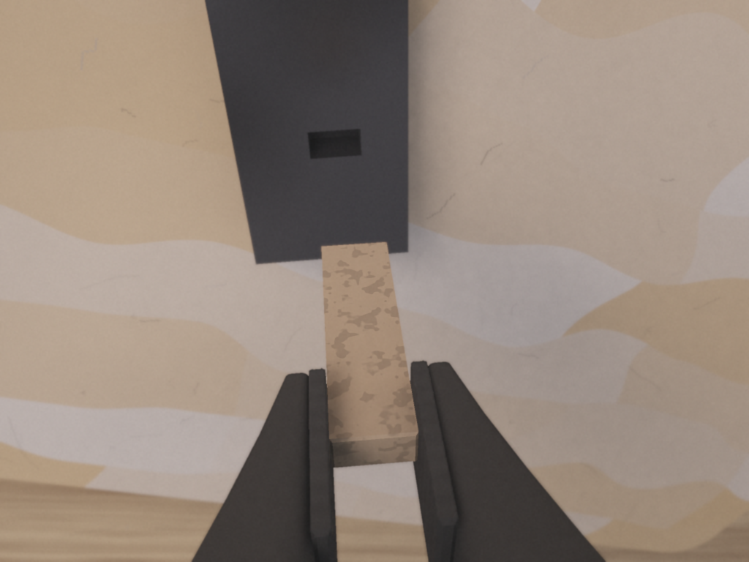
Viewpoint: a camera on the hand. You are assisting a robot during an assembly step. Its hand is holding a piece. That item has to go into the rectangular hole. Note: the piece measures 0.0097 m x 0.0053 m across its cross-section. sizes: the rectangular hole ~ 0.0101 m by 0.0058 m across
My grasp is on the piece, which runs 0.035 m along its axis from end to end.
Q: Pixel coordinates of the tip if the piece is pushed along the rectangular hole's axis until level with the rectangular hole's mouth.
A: [342, 141]

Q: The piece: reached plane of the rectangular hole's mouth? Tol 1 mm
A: No

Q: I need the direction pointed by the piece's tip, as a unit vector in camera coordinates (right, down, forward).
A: [-0.09, -0.64, 0.76]

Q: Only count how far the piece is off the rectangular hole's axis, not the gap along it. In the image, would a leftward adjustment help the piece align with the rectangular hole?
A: Yes

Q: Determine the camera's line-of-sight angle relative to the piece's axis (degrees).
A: 38 degrees

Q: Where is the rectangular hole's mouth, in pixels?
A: [335, 144]

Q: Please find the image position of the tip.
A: [354, 257]

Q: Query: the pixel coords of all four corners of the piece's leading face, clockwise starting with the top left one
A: [321, 245], [386, 240], [386, 268], [323, 272]

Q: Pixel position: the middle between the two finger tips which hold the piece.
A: [369, 401]

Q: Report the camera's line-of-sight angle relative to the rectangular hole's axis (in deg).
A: 28 degrees
